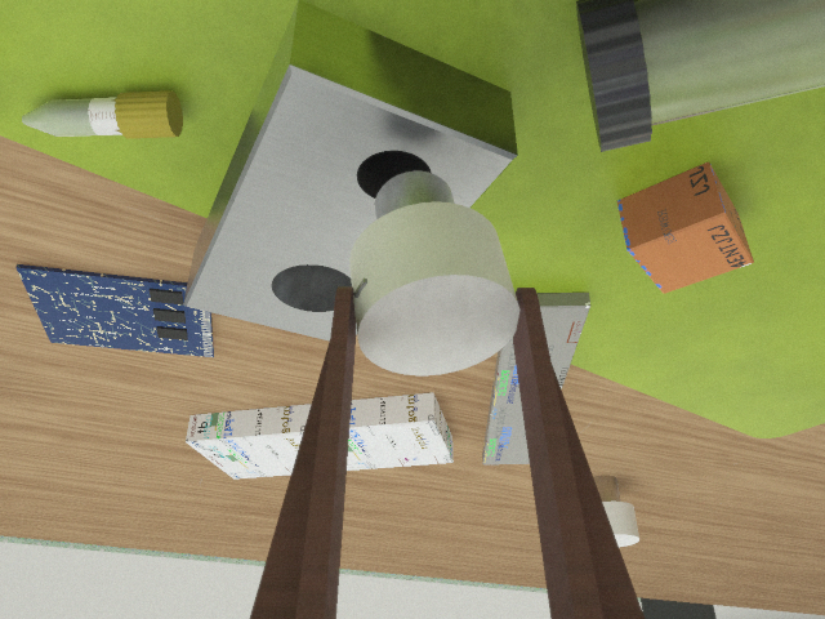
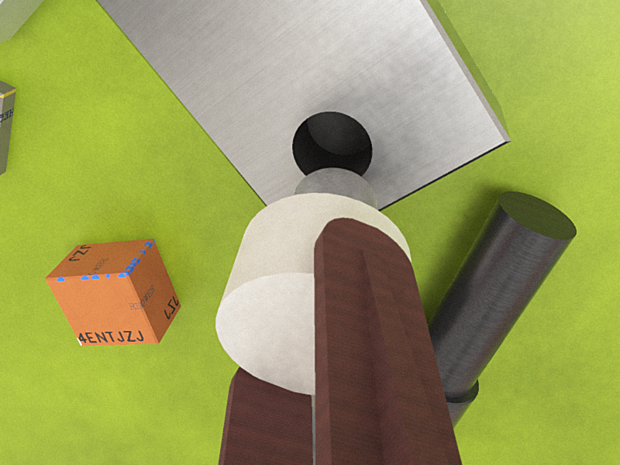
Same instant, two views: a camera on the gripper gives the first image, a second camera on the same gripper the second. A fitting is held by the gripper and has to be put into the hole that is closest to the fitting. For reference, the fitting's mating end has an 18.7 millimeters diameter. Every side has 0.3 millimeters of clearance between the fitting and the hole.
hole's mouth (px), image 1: (394, 177)
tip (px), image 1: (413, 199)
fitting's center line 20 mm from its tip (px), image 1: (425, 261)
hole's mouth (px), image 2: (331, 150)
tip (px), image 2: (335, 200)
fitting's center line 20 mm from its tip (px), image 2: (324, 263)
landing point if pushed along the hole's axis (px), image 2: (342, 176)
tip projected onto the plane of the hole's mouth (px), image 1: (412, 162)

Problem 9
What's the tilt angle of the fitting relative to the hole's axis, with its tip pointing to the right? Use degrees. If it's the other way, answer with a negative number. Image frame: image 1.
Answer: -8

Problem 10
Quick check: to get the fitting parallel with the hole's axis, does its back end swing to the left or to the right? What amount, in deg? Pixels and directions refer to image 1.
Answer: left, 8 degrees

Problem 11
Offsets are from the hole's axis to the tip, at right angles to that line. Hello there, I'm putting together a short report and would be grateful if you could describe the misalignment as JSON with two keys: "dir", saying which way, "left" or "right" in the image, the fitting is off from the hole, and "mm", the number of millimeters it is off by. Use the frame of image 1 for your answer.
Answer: {"dir": "right", "mm": 5}

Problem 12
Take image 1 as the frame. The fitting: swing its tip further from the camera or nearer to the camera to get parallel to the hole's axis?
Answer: nearer

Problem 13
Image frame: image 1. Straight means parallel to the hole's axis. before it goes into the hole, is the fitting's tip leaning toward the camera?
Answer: no

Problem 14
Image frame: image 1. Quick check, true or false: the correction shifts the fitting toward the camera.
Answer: False

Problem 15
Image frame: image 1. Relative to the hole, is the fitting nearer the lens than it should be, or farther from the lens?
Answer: Nearer
